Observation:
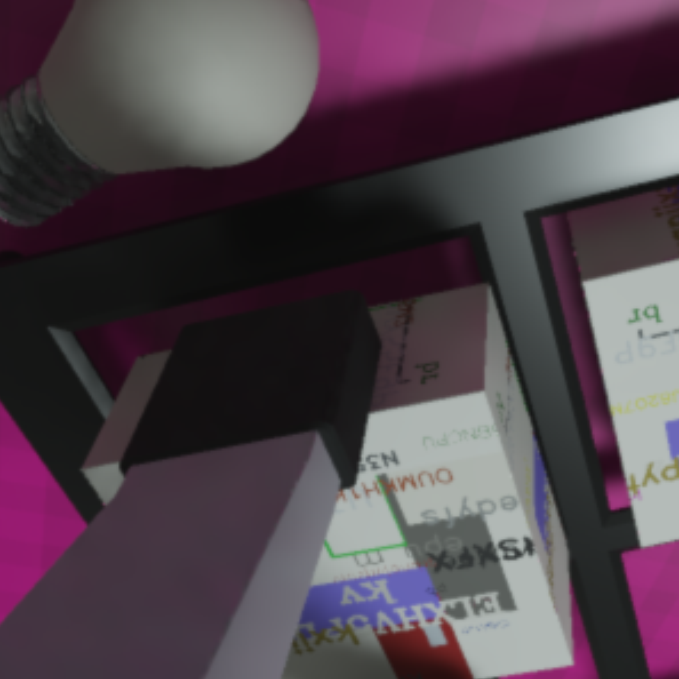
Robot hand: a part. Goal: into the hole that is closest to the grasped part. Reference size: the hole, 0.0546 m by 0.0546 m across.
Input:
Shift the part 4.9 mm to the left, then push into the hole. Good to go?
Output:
Not yet. Tilt the part's tail end 4° to the right, pivoting on its leading end. Then make that move, and push it straight in.
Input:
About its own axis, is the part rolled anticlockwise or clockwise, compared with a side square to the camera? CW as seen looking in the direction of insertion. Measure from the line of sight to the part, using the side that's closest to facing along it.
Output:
Anticlockwise
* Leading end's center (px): (369, 457)
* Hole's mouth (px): (335, 442)
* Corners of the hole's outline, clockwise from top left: (69, 335), (469, 239), (554, 529), (232, 600)
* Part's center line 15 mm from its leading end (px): (356, 530)
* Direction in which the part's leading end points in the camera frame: [-0.01, -0.62, 0.78]
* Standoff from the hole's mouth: 4.8 mm
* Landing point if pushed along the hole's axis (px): (370, 436)
